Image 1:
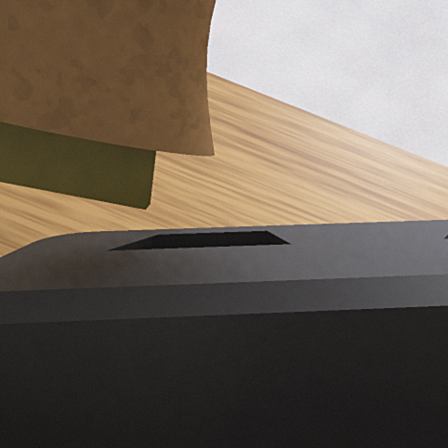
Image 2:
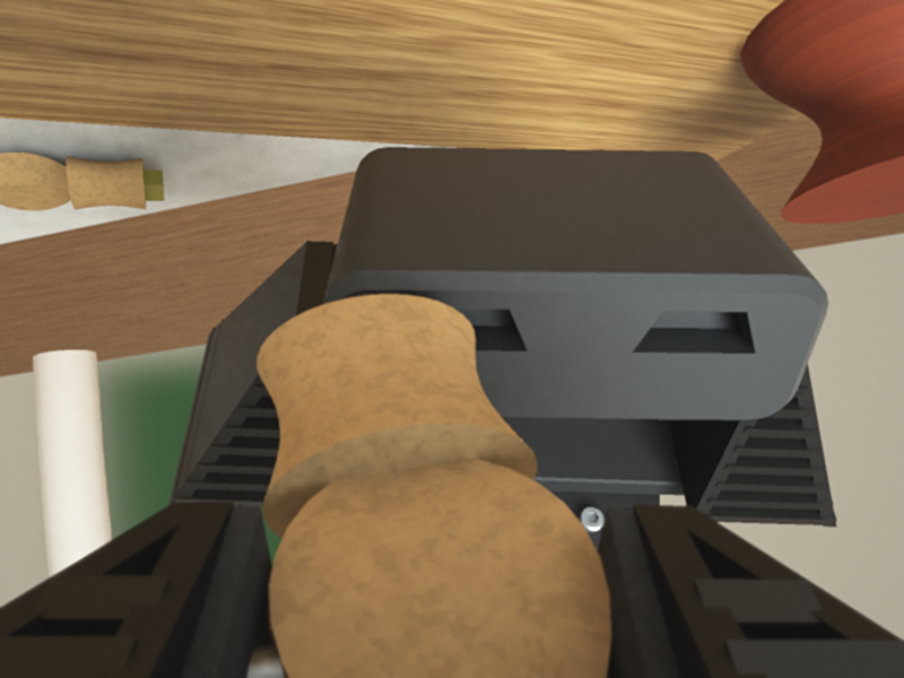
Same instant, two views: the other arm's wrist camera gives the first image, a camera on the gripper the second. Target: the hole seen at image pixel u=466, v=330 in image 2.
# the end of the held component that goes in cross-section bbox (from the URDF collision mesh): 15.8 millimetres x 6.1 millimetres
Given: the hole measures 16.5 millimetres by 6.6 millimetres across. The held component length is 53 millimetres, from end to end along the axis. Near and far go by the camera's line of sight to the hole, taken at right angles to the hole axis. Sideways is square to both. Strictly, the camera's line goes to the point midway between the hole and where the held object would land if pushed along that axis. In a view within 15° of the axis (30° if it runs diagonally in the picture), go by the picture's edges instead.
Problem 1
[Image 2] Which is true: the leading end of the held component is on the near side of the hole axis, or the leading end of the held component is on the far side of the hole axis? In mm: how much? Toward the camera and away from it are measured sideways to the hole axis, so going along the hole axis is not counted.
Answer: Near side, 3.0 mm

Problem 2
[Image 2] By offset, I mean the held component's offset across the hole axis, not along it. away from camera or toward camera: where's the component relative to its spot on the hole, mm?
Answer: toward camera, 3.0 mm

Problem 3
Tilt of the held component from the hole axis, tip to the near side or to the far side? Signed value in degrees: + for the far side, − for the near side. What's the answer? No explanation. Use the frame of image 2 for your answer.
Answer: 1

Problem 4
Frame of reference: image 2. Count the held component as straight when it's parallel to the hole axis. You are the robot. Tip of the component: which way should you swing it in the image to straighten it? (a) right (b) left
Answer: a
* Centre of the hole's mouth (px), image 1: [206, 239]
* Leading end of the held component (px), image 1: [76, 190]
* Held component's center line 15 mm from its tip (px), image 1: [89, 28]
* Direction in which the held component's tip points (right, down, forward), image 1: [-0.21, 0.94, 0.26]
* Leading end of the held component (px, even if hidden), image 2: [362, 325]
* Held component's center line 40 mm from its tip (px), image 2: [436, 608]
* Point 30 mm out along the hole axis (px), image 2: [475, 508]
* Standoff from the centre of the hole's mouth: 4.6 mm
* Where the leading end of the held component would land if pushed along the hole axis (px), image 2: [365, 305]
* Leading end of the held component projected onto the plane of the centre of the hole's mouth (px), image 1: [83, 236]

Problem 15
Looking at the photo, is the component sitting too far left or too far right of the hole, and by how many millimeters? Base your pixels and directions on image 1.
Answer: Too far left, 11.1 mm

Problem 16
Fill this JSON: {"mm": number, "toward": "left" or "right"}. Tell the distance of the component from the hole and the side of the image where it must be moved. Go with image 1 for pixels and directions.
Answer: {"mm": 11.1, "toward": "right"}
